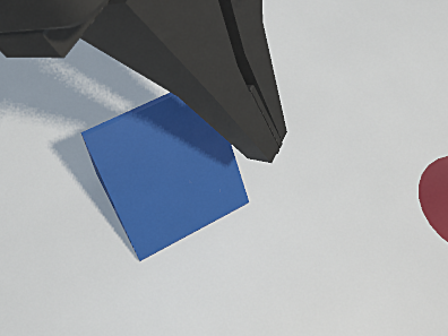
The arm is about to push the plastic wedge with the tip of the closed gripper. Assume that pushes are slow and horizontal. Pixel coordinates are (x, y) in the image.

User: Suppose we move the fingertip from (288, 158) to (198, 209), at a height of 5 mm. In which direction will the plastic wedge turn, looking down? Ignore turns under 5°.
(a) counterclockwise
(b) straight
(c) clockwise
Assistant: c
